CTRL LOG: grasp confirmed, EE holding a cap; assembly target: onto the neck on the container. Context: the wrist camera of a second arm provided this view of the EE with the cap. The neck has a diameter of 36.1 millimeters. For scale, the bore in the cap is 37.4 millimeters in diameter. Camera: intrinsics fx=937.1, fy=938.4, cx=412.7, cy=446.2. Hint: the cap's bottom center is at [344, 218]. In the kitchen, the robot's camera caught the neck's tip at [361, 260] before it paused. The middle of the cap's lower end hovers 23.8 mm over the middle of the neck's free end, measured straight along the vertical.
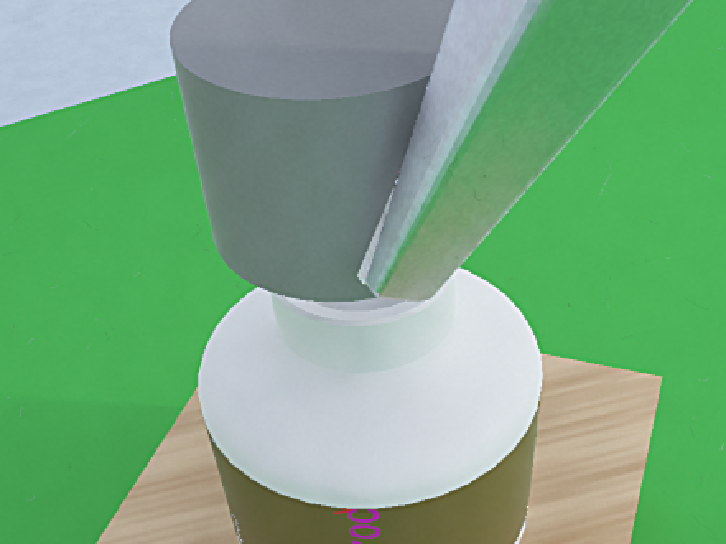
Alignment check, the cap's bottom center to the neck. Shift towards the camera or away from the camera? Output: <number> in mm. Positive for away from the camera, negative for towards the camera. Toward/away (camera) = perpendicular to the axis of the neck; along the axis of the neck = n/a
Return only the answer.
20.6

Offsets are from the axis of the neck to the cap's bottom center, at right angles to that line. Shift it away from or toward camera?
Away
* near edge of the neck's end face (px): [367, 319]
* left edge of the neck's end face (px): [270, 267]
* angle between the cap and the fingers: 27 degrees
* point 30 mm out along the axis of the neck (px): [349, 113]
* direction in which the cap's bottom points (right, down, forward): [0.03, 0.66, 0.75]
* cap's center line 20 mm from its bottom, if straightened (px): [332, 98]
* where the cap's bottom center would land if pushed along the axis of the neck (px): [355, 333]
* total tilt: 0 degrees
